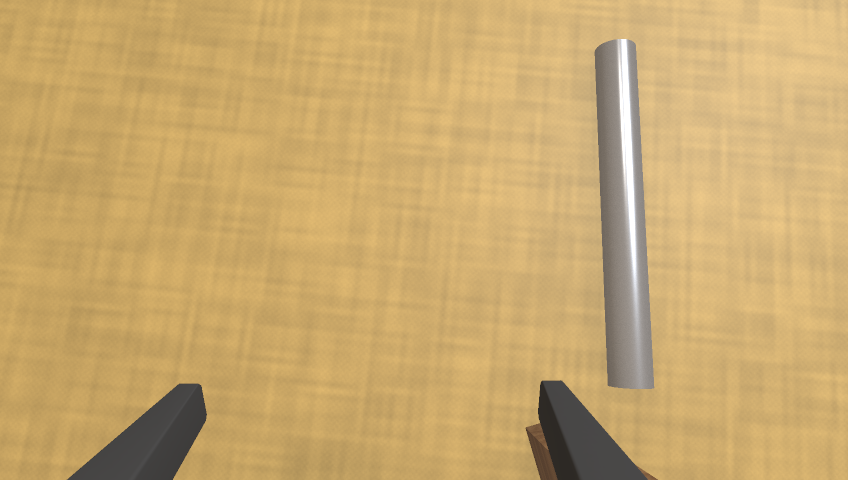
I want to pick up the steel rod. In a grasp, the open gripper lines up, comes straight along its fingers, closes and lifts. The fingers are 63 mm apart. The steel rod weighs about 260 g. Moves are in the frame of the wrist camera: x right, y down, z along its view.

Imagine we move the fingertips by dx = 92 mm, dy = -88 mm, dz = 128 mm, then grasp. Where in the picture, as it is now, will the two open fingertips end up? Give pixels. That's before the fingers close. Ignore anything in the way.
[539, 106] and [684, 105]

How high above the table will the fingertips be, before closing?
9 mm

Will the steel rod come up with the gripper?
Yes.

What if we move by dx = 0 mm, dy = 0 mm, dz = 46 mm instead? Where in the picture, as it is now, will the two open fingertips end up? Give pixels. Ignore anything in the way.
[274, 349] and [502, 347]

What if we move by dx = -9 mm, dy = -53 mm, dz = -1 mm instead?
[152, 116] and [489, 113]

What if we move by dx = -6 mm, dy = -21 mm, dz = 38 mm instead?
[243, 273] and [484, 271]
